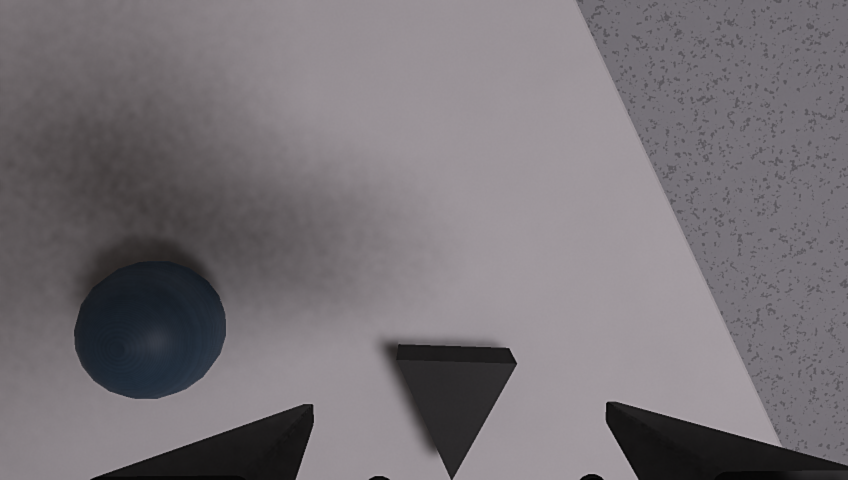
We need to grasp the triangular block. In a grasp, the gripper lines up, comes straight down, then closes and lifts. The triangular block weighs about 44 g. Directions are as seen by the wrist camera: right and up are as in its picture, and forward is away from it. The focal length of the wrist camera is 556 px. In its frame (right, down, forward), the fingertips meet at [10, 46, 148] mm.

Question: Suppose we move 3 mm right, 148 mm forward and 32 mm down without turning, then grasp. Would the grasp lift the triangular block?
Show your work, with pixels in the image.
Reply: Open fingertips: [374, 386] and [520, 385]
Their height above the table: 7 mm
Way in: clear.
The fingers overlap it by 19 mm from their tips.
Width at the pads: 46 mm
Once gripped, the pads press on it about 25° from head-on.
Weight: about 44 g
Center of mass: [453, 392], 1 mm horizontally from the middle of where it's gripped
The pads can hold that.
Answer: Yes

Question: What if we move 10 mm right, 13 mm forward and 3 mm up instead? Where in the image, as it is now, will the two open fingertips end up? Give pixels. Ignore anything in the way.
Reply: [356, 388] and [625, 386]

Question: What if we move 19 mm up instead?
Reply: [313, 341] and [605, 339]
